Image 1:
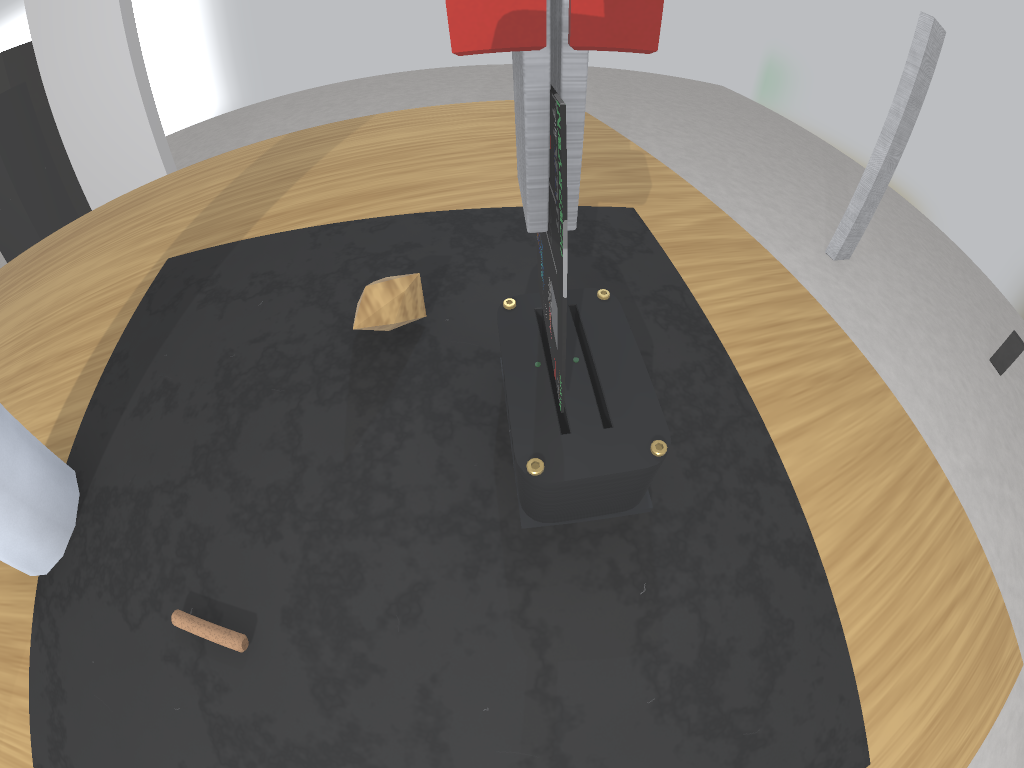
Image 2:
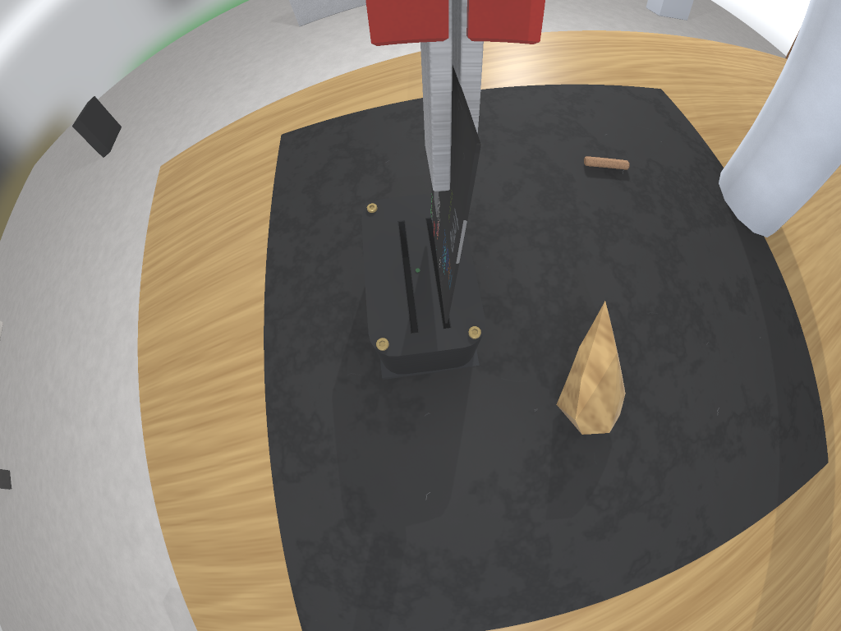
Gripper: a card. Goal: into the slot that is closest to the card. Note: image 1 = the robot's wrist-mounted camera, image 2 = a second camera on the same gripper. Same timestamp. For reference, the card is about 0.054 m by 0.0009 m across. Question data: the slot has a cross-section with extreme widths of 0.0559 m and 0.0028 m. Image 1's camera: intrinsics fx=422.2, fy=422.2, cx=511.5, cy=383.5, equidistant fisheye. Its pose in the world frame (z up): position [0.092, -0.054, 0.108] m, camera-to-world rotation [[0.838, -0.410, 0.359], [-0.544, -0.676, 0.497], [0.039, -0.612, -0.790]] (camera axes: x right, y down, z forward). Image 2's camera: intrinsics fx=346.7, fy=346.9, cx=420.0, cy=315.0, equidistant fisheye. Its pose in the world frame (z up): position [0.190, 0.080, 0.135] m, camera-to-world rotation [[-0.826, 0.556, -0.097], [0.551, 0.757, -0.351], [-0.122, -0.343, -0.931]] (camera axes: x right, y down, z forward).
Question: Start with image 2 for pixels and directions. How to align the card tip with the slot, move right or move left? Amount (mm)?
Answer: Left, 0.4 mm
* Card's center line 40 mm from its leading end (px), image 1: x=547, y=244
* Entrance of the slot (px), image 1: x=551, y=363

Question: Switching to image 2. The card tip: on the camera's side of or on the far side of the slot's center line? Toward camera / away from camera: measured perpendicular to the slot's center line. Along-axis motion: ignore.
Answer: Camera's side

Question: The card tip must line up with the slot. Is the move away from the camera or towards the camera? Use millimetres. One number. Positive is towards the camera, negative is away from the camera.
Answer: -1.7
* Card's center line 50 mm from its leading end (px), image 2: x=445, y=178
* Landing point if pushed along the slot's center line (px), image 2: x=438, y=271
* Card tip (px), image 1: x=550, y=344

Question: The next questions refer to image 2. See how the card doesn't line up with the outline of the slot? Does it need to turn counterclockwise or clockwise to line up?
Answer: counterclockwise
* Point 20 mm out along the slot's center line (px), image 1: x=552, y=321
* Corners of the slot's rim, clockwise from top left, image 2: x=426, y=218, x=431, y=217, x=450, y=327, x=443, y=328
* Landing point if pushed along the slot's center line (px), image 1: x=549, y=359
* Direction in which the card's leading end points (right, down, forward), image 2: [0.00, 0.38, 0.93]

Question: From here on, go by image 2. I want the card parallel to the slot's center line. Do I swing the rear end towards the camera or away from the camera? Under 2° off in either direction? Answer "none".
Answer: none

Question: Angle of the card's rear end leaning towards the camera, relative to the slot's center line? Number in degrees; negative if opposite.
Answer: -1
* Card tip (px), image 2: x=438, y=263

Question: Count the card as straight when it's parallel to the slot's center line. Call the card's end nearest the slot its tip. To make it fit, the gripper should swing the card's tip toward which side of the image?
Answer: Right

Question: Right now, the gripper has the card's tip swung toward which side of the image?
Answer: Left
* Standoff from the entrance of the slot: 7.7 mm
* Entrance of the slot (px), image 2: x=437, y=268
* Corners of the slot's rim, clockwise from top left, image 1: x=535, y=308, x=542, y=307, x=570, y=432, x=561, y=433
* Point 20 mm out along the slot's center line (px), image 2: x=438, y=243
